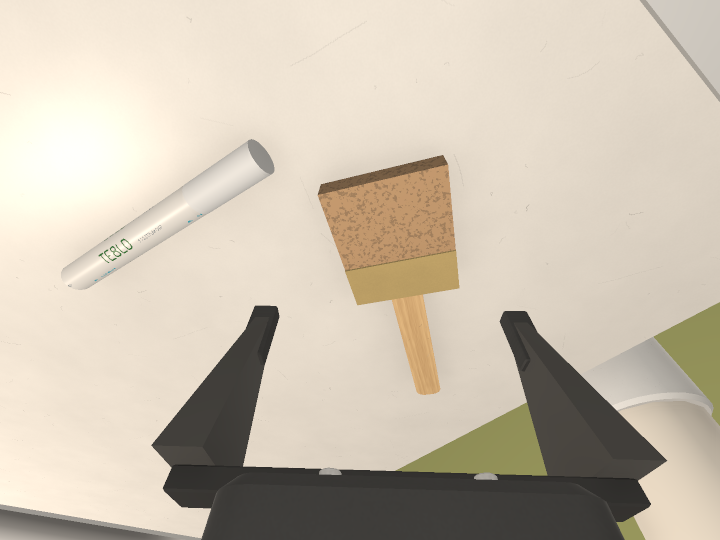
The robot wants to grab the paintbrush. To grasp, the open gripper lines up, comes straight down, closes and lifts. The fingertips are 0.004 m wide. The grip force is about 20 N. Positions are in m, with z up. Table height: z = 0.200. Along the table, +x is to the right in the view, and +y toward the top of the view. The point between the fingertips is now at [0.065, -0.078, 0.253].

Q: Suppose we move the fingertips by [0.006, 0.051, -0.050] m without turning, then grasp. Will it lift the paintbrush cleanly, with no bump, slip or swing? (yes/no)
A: no

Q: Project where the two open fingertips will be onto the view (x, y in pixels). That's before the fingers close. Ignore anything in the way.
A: [299, 148] and [510, 150]

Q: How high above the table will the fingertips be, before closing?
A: 0.004 m

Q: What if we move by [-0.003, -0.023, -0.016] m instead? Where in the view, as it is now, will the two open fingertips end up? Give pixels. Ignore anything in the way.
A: [288, 319] and [472, 323]

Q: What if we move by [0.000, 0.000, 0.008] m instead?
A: [274, 325] and [507, 331]

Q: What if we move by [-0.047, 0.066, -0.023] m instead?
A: [129, 126] and [395, 129]

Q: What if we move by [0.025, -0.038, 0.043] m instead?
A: [333, 461] and [574, 468]

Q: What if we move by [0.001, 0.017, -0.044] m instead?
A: [294, 222] and [483, 225]

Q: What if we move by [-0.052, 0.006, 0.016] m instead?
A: [127, 328] and [376, 334]
